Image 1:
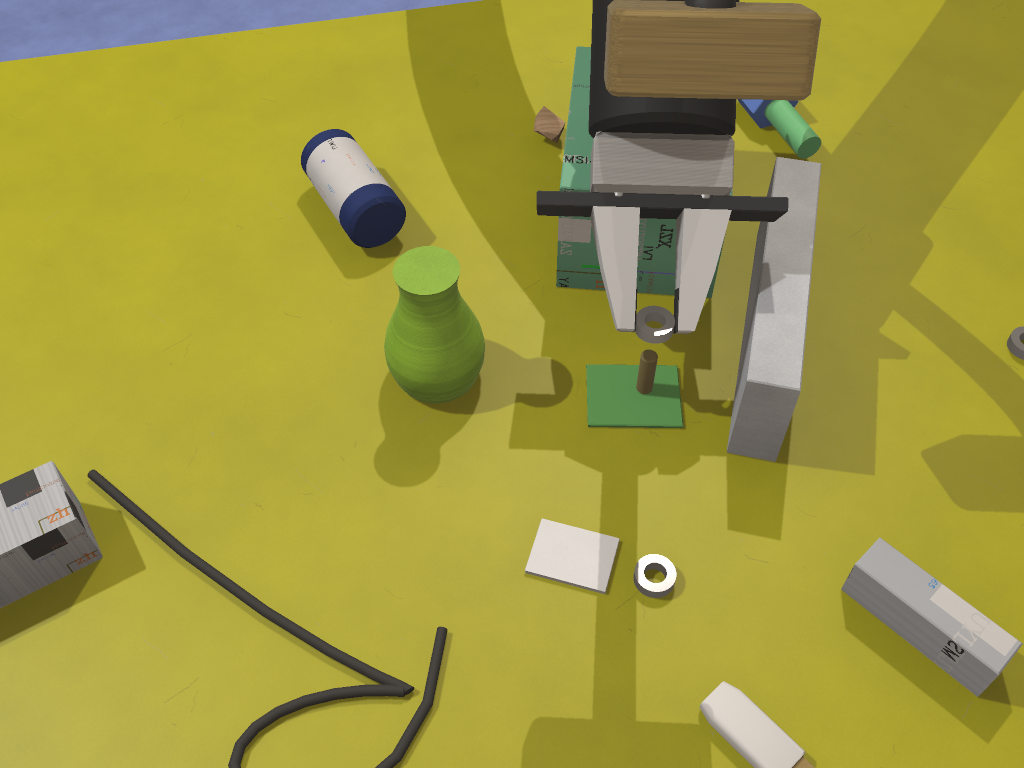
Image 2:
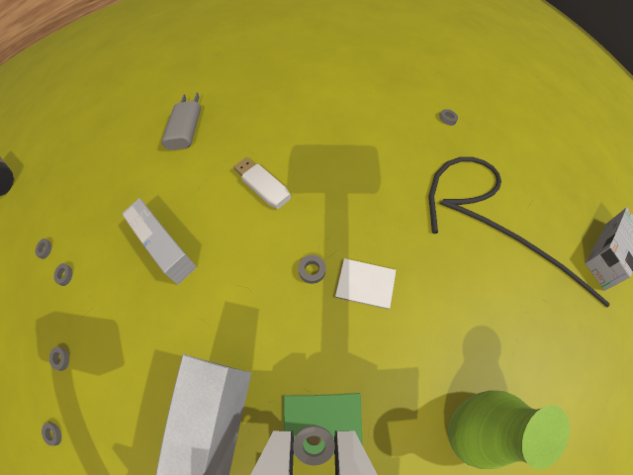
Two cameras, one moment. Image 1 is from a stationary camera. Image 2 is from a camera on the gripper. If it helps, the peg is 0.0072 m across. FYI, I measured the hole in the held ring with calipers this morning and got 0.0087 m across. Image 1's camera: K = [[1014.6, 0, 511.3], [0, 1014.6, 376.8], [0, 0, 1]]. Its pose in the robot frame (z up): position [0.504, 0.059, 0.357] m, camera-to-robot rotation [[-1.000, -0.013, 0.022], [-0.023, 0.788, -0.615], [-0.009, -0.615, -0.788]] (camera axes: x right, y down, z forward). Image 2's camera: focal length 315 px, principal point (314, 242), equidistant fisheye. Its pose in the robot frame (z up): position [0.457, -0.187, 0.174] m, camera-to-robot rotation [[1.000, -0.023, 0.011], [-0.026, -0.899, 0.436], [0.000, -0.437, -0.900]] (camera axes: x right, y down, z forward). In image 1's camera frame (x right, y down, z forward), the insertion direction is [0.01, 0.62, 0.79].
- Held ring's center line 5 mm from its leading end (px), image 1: (655, 321)
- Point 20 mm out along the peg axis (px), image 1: (654, 323)
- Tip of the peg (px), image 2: (314, 438)
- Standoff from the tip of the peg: 17.4 mm
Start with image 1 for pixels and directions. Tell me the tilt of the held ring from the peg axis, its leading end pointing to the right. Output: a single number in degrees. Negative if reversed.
0
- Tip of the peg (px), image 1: (649, 355)
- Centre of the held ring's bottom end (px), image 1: (653, 329)
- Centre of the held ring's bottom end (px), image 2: (314, 444)
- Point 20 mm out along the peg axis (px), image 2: (314, 446)
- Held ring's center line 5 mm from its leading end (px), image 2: (314, 446)
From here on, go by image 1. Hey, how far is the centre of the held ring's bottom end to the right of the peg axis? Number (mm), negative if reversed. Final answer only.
+0.1
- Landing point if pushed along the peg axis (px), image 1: (649, 356)
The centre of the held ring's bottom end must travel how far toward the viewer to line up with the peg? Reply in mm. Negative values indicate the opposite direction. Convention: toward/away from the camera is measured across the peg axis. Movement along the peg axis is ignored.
-0.6
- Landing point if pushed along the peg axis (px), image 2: (314, 437)
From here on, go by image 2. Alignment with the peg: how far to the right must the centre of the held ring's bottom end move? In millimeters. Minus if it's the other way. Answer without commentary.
0.0
